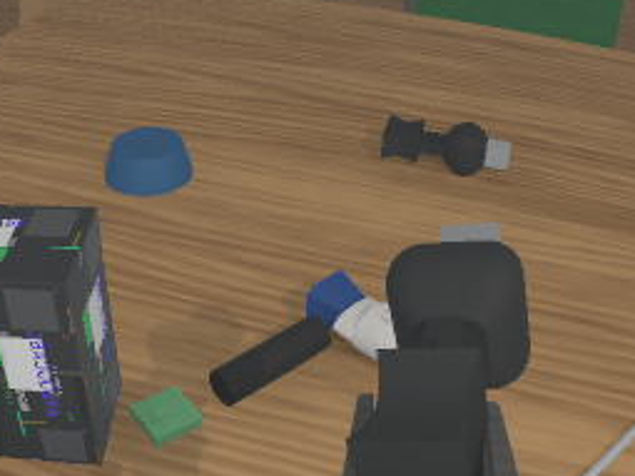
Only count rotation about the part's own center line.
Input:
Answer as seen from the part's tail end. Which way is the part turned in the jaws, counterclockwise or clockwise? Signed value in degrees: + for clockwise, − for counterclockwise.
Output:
-15
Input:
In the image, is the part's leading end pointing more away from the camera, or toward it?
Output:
away
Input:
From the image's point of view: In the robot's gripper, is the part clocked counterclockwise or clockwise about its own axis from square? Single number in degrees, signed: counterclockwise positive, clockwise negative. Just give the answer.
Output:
15
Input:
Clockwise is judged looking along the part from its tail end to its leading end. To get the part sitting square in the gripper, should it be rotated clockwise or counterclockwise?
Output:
clockwise
